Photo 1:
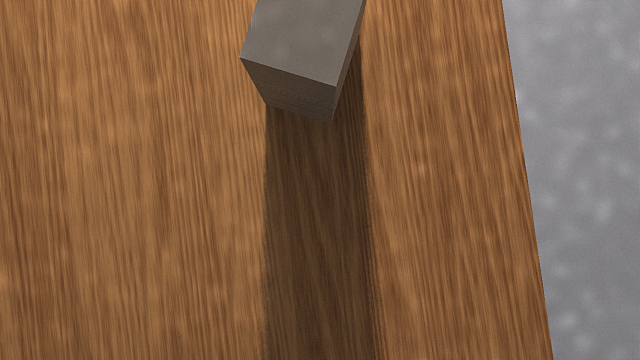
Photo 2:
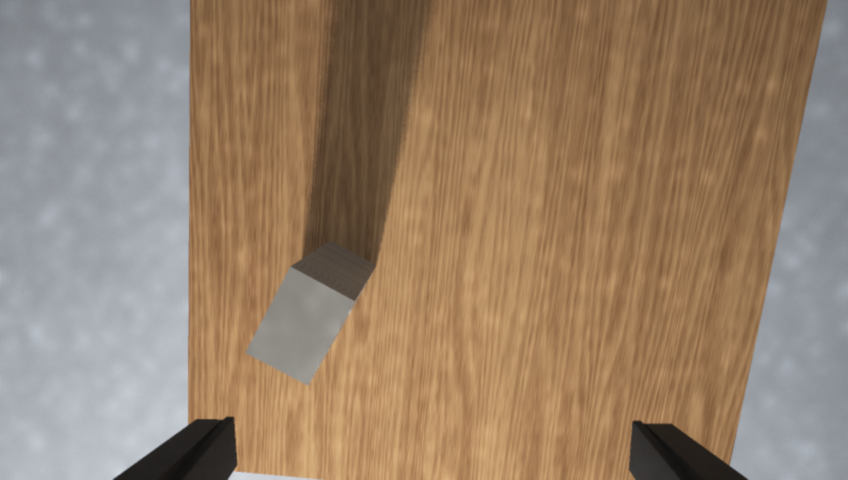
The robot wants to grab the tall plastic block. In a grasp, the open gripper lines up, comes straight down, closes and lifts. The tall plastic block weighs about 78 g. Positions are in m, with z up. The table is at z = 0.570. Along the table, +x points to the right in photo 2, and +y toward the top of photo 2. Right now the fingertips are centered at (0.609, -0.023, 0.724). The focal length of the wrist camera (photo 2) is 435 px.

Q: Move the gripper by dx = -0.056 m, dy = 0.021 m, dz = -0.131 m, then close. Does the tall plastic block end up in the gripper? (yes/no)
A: no

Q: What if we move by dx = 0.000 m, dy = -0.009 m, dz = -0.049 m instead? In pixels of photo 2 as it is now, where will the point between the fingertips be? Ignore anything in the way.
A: (431, 378)

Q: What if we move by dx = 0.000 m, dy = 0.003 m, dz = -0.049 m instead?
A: (431, 342)

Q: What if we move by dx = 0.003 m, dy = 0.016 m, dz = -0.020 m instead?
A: (443, 337)

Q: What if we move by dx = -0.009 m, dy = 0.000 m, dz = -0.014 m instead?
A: (393, 407)

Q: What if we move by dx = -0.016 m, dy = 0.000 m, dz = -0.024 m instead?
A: (373, 388)

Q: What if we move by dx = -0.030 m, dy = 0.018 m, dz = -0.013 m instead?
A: (306, 339)

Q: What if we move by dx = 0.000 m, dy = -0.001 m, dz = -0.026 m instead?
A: (431, 388)
